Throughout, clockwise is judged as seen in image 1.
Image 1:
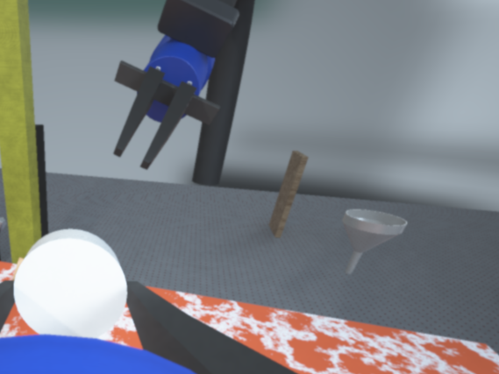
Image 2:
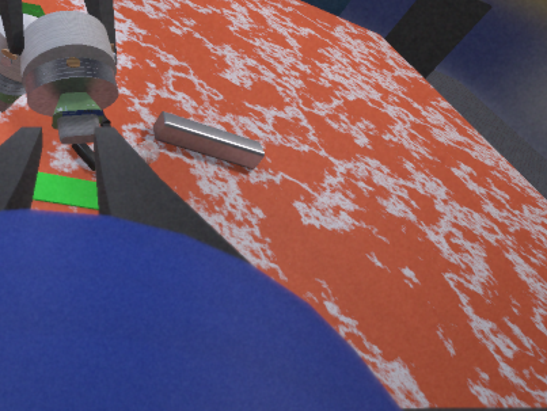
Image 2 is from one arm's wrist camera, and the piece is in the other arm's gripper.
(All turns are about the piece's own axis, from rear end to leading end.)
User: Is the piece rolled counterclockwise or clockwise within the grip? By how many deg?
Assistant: clockwise, 19°
